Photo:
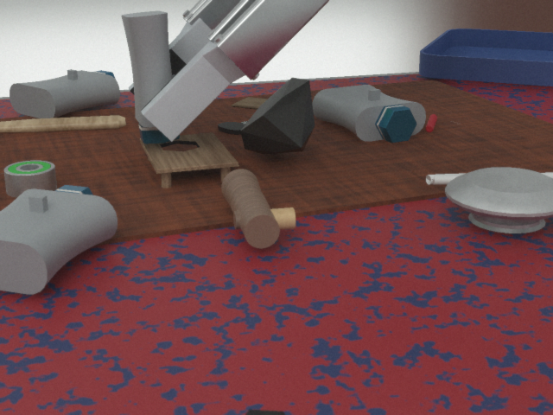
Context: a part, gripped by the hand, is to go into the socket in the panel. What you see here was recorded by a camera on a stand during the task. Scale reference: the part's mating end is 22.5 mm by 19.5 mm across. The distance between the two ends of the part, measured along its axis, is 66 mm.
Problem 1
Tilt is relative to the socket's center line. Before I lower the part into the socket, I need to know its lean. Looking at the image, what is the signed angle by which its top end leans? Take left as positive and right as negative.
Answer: 4.6°
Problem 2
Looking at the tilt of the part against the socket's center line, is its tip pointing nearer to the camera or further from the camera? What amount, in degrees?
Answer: nearer, 5.0 degrees
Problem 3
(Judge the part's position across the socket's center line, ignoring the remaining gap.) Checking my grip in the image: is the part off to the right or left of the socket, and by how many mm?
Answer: Left, 10.1 mm
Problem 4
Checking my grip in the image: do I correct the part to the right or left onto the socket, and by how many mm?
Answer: Right, 10.1 mm
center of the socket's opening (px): (179, 145)
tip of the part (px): (160, 139)
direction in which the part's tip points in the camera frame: [0.10, 0.96, 0.26]
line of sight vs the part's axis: 79.6 degrees
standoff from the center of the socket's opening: 3.8 mm
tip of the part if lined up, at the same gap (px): (179, 138)
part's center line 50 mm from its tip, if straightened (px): (155, 45)
